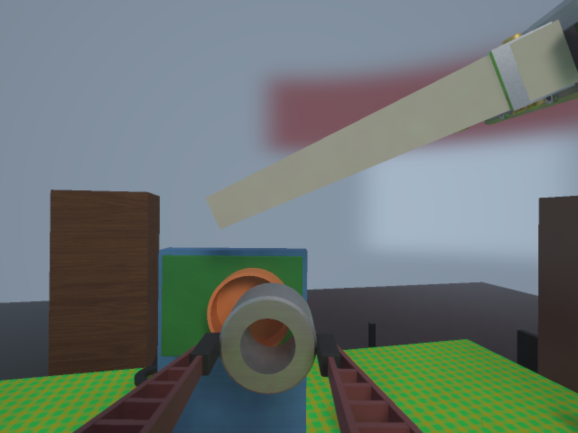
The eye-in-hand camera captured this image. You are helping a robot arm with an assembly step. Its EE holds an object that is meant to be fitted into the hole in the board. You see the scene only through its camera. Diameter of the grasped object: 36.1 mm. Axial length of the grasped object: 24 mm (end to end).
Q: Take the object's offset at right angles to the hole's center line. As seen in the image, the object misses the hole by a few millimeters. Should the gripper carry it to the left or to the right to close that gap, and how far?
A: To the left, 11 mm
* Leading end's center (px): [271, 323]
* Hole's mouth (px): [249, 314]
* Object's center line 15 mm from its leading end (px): [269, 336]
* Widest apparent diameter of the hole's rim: 77 px
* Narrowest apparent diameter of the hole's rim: 77 px
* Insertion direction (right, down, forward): [0.00, 0.00, 1.00]
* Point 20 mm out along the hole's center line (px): [243, 329]
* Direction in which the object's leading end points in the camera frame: [0.00, 0.00, 1.00]
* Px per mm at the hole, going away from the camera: 2.1
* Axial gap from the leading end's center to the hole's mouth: 9 mm
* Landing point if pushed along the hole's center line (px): [272, 317]
